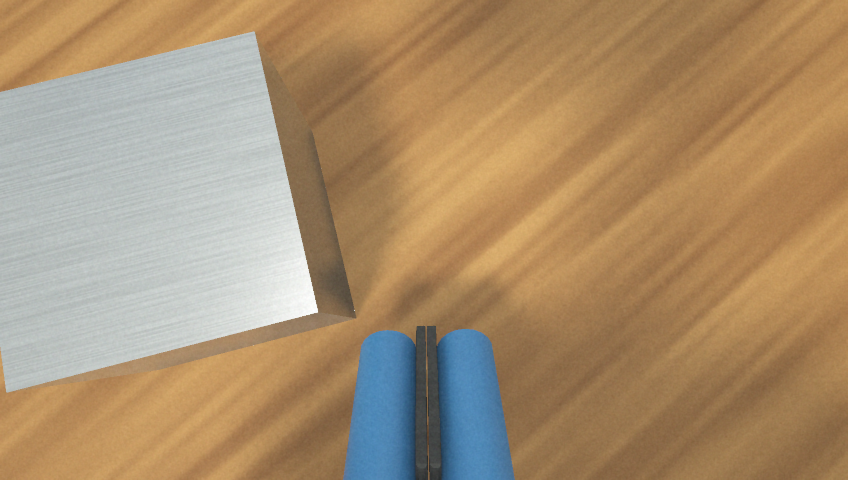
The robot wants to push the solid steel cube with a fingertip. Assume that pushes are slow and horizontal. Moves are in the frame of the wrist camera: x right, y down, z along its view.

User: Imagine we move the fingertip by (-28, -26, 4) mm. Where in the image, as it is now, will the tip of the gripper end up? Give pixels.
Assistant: (268, 225)

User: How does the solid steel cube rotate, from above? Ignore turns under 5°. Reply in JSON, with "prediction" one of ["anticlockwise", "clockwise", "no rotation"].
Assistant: {"prediction": "anticlockwise"}
